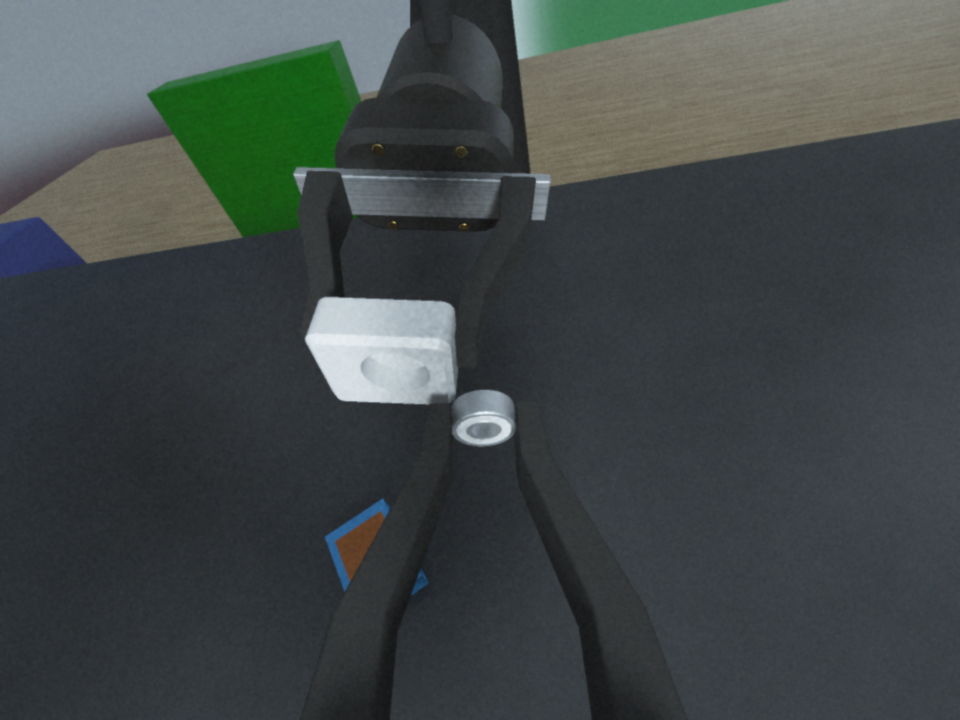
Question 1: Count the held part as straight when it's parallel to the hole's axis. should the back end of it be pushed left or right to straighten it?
left
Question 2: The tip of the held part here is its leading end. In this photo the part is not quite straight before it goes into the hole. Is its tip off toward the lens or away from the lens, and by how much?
Away from the lens, 5.6°
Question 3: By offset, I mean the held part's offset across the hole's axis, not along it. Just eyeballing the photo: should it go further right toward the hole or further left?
It should go further left.
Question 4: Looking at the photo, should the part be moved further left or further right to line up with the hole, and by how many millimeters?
Further left, 29 mm
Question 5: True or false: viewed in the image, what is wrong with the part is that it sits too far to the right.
True
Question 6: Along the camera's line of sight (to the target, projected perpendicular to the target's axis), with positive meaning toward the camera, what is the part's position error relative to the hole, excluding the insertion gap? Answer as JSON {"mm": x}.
{"mm": -11}
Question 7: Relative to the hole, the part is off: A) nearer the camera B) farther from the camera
B
